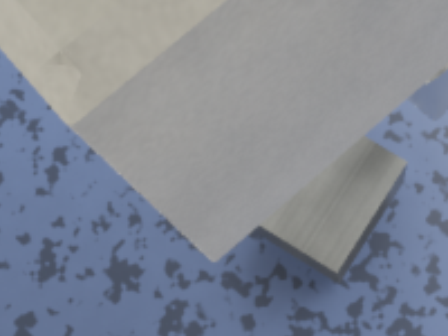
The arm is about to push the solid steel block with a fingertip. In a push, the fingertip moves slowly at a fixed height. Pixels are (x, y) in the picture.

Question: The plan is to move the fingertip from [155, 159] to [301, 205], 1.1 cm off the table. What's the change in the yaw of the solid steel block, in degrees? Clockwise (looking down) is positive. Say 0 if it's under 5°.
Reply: -21
